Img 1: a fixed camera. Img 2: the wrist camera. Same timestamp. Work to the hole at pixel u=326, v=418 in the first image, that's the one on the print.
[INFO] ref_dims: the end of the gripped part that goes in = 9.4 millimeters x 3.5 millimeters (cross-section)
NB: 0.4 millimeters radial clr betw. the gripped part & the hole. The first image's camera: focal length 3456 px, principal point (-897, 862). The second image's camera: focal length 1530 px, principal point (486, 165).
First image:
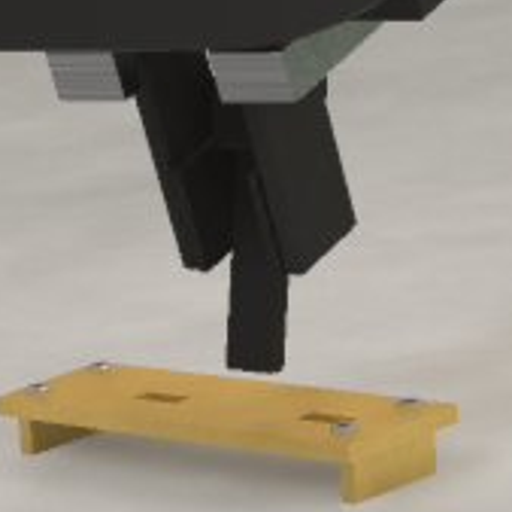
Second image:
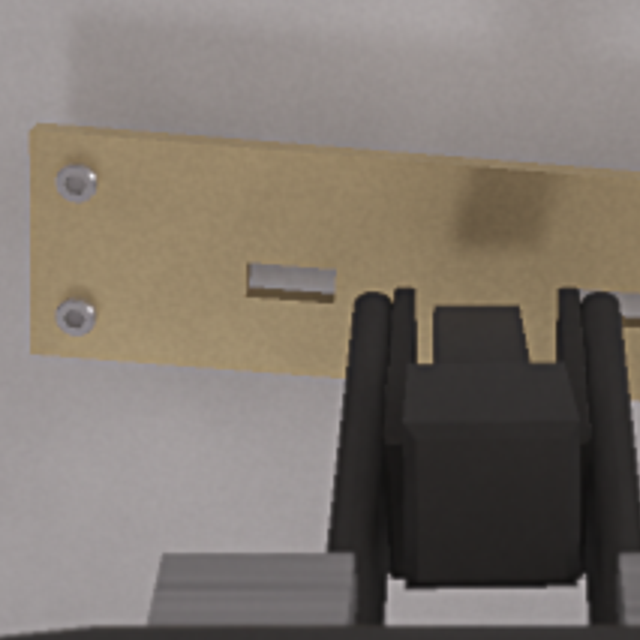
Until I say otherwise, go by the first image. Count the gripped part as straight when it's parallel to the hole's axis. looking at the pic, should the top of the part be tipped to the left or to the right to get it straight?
left
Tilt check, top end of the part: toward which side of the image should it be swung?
Left
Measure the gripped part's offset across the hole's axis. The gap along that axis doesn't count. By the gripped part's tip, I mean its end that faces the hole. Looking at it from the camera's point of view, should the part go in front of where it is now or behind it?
front
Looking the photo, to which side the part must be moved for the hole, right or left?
Right
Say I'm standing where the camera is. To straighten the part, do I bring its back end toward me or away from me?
Toward
